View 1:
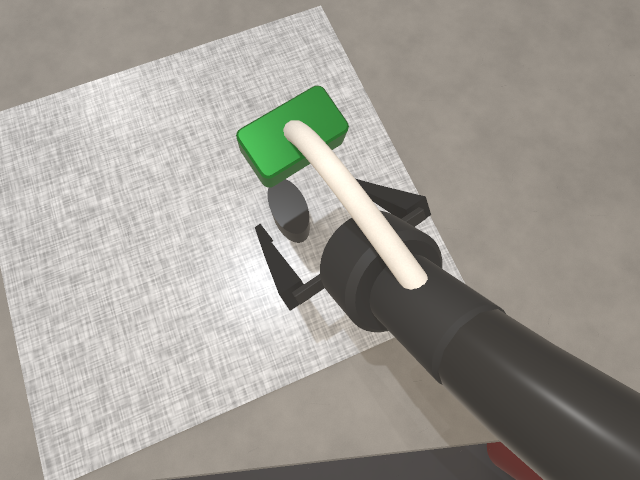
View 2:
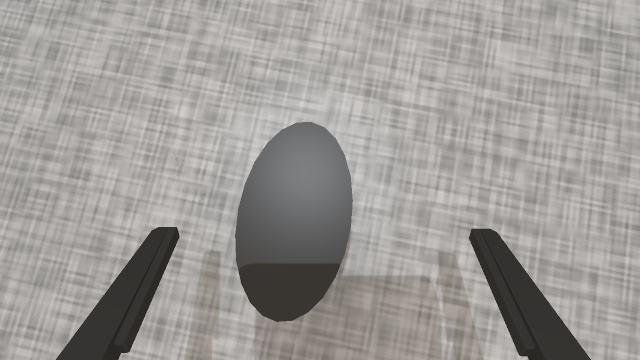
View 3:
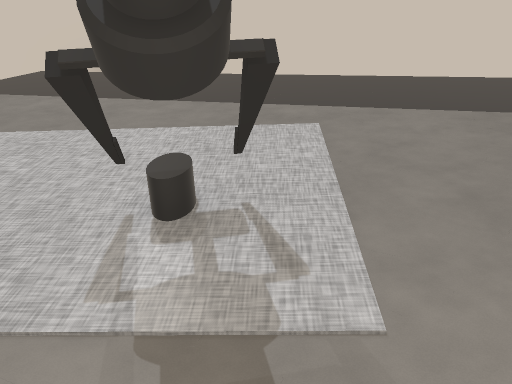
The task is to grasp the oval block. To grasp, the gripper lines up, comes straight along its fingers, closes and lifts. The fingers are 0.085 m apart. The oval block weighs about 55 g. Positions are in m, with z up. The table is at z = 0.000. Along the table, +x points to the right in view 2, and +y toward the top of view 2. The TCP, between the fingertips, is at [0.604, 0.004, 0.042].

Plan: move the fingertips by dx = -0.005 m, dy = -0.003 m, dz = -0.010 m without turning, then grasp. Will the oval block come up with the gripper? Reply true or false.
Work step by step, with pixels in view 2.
Open fingertips: [175, 241] and [443, 243]
Their height above the table: 0.032 m
Way in: clear.
The fingers overlap it by 0.006 m from their tips.
Width at the pads: 0.034 m
Once gripped, the pads press on it about 10° from head-on.
Weight: about 55 g
Center of mass: [298, 220]
The pads can hold that.
Answer: true
